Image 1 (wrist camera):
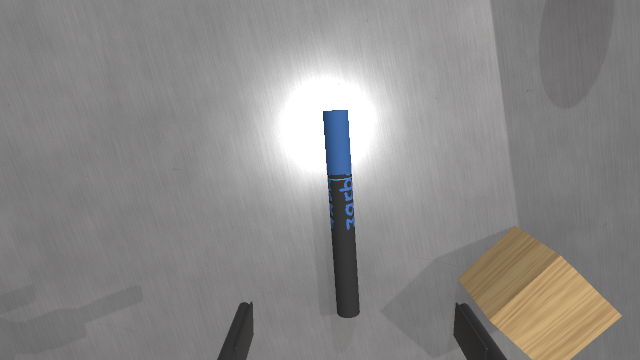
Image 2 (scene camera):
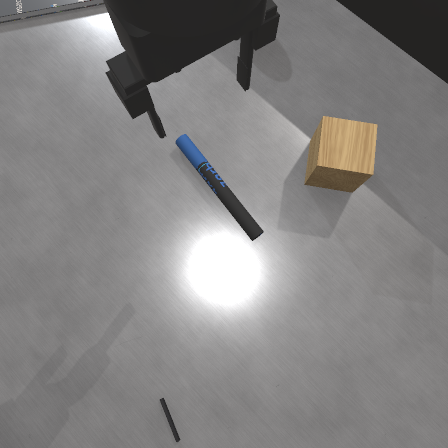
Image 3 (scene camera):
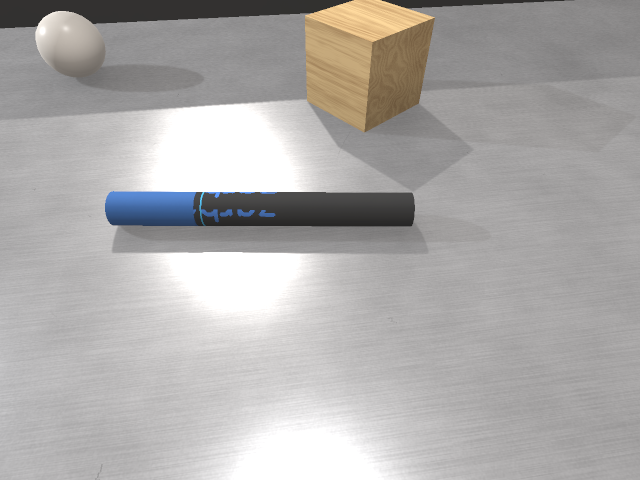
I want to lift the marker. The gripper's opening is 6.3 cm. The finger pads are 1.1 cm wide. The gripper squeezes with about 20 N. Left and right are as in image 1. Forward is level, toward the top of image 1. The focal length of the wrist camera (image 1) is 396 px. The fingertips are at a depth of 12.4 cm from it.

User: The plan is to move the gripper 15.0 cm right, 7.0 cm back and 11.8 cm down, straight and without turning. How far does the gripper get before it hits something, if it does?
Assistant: About 16.4 cm

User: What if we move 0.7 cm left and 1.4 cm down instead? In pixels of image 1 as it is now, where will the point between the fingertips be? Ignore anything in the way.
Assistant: (329, 295)
